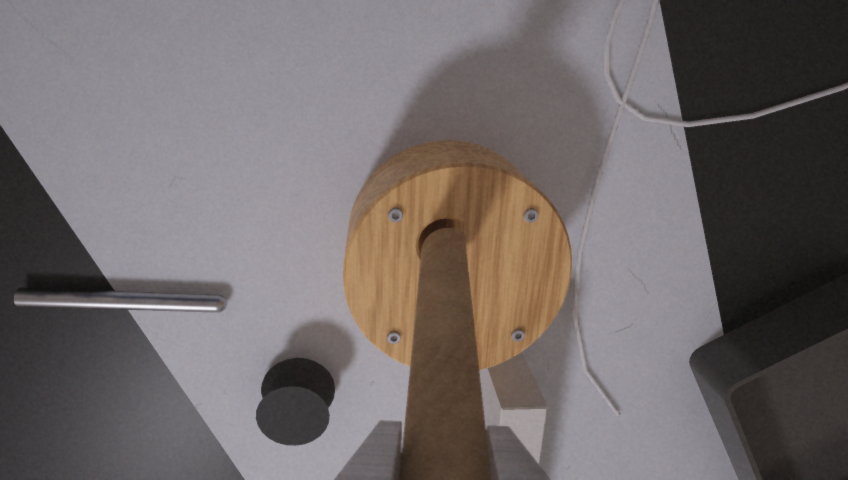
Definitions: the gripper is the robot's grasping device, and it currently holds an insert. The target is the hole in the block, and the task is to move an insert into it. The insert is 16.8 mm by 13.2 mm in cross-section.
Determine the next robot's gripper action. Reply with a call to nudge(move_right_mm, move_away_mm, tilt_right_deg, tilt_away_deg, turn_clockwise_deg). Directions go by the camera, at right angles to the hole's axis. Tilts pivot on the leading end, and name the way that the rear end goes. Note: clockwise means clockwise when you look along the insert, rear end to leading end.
nudge(-0.1, 0.2, 7, 2, 0)
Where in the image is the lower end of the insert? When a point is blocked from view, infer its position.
(448, 252)
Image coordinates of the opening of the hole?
(444, 244)
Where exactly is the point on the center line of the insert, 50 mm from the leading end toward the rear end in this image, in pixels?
(449, 336)
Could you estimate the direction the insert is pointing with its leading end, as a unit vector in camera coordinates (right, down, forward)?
[0.03, -0.36, 0.93]
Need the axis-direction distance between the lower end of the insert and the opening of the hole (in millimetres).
8 mm
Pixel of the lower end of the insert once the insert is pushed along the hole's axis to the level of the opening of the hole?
(444, 243)
